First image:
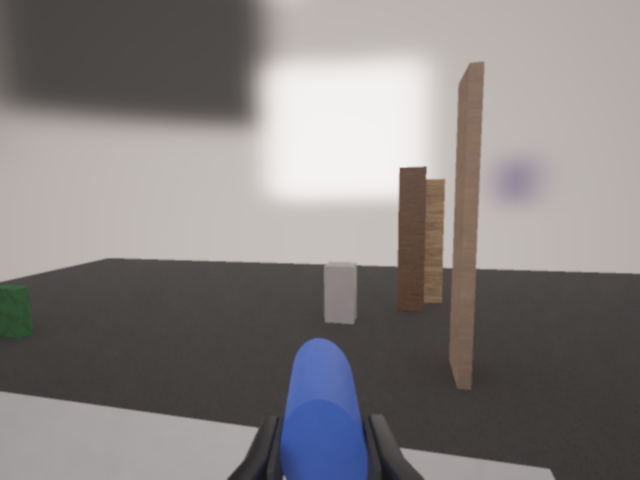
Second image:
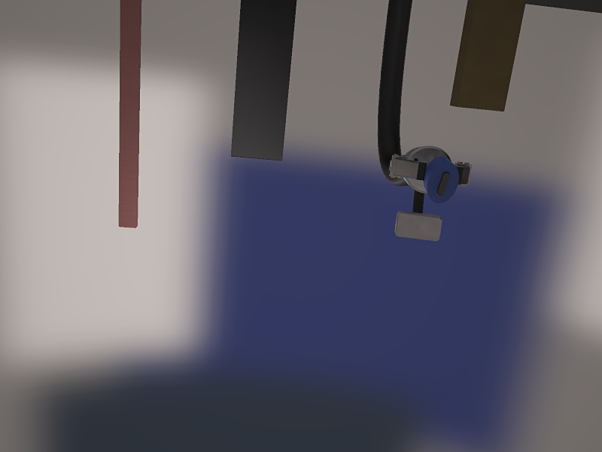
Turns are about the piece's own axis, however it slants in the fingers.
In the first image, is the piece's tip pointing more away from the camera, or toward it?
Away
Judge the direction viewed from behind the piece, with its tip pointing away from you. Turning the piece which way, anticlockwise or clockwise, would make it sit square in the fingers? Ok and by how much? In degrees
9° clockwise
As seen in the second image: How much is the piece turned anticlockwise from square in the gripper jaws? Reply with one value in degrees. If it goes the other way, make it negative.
-9
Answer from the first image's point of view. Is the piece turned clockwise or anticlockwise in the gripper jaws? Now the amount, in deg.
9° anticlockwise
